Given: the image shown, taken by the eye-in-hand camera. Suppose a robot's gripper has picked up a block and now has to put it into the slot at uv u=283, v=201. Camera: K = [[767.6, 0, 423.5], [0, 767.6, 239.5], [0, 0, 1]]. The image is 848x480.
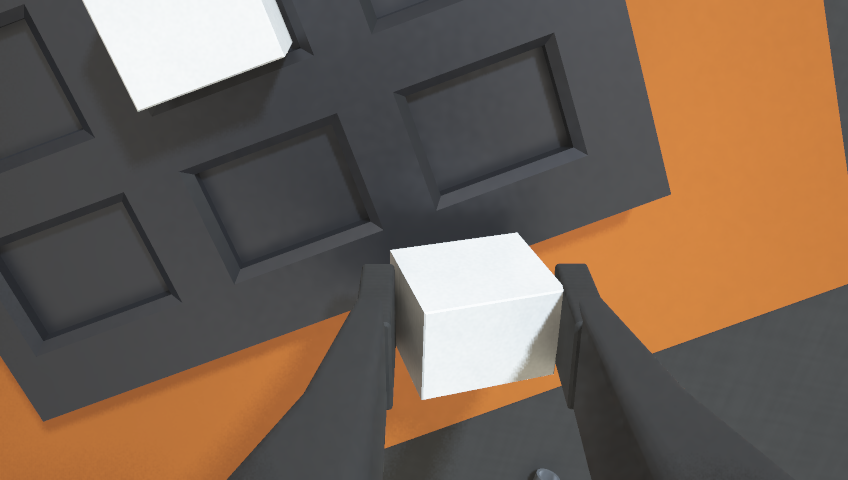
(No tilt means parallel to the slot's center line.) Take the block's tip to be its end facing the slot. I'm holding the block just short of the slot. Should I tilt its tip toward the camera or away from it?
Away from the camera.

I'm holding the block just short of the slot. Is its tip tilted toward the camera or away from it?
Toward the camera.

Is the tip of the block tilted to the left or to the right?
The tip is tilted to the left.

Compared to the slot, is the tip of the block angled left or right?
Left.

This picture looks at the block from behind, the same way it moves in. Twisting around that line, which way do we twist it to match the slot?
Counterclockwise.

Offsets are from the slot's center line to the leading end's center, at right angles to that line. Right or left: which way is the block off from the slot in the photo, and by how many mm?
Right, 32.4 mm

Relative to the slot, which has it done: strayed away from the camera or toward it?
away

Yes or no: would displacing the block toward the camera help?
Yes
